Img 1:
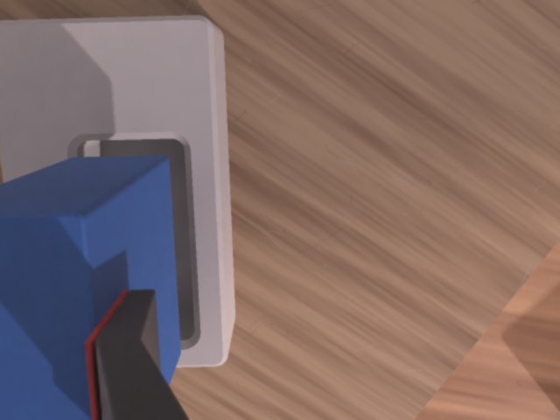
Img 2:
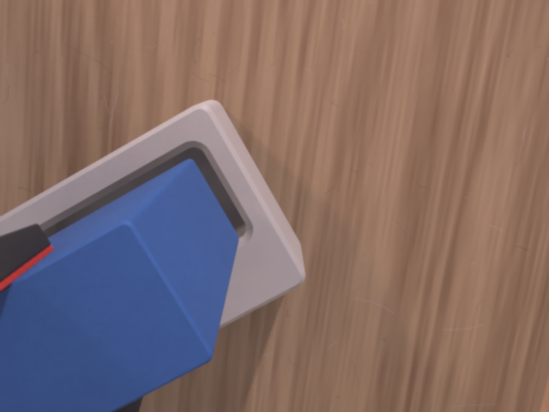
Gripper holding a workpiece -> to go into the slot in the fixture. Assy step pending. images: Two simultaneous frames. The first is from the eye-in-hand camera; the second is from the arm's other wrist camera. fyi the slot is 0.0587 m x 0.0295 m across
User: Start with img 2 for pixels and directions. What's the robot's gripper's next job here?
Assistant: It's lined up and straight, so slide it straight in.
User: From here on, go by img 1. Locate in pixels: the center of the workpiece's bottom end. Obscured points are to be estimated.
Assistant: (126, 260)
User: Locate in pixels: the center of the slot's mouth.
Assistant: (135, 245)
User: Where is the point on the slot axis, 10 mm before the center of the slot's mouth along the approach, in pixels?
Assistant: (127, 255)
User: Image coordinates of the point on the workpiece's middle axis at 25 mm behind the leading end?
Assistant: (99, 292)
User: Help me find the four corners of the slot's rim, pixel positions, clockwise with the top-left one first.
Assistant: (73, 141), (182, 138), (194, 343), (92, 345)
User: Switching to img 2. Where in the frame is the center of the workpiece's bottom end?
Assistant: (128, 248)
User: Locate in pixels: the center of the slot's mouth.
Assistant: (135, 239)
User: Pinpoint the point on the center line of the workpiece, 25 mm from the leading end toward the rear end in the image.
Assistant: (102, 278)
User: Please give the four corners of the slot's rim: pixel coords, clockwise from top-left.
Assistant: (20, 244), (197, 143), (250, 234), (76, 328)
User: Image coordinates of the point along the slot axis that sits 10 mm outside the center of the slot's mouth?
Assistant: (126, 248)
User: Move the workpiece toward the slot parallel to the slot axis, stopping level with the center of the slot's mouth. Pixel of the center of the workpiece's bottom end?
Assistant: (137, 237)
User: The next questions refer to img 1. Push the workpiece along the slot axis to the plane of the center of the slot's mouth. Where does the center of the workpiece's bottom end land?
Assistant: (136, 248)
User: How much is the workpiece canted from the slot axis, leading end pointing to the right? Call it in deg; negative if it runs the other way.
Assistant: 0
